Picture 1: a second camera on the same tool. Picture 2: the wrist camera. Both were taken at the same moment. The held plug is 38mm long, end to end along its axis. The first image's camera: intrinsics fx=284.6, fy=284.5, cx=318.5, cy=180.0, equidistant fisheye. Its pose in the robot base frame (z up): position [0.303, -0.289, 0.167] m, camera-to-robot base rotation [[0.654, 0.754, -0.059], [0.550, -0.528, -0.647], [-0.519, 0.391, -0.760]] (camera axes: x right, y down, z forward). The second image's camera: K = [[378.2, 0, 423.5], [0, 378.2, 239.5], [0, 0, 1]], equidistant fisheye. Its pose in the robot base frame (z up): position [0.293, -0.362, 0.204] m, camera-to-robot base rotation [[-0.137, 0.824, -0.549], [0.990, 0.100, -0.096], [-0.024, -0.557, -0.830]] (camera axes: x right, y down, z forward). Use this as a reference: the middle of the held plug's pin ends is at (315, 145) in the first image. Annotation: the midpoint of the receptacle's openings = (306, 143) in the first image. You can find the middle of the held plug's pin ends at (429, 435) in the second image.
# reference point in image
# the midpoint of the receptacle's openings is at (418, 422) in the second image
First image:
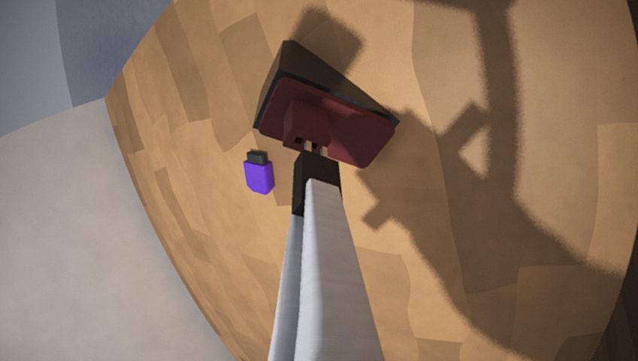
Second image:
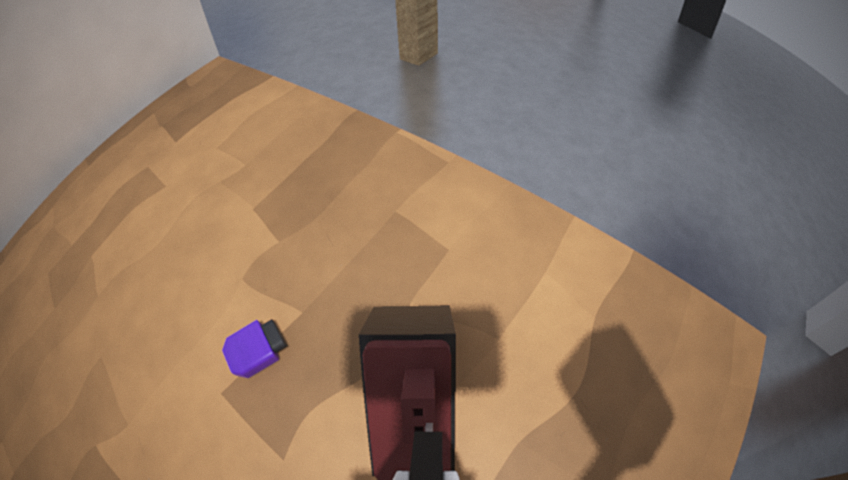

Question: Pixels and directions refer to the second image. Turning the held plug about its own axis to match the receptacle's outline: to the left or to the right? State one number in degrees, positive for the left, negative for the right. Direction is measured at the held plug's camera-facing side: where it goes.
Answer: 0
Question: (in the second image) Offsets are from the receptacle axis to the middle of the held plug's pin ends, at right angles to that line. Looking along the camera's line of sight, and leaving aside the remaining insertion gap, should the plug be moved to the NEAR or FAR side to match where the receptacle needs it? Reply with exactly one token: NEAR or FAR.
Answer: NEAR
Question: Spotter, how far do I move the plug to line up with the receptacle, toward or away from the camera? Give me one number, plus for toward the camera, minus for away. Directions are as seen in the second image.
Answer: +2.6 mm
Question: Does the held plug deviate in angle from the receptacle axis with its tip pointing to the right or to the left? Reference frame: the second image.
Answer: right
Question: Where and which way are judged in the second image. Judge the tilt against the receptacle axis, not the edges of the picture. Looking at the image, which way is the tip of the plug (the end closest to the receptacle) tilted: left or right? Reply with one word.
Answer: right
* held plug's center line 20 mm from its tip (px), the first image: (316, 177)
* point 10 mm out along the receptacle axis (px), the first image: (307, 157)
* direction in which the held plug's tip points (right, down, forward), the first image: [-0.02, -0.73, 0.68]
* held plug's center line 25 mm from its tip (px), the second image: (427, 478)
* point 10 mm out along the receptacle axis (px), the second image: (418, 437)
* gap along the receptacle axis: 4.8 mm
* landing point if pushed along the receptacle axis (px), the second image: (429, 427)
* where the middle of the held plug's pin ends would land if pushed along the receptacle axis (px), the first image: (315, 139)
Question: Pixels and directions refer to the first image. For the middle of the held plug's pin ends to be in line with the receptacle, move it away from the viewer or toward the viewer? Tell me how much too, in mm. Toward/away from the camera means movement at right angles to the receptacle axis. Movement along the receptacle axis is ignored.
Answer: away, 2.2 mm
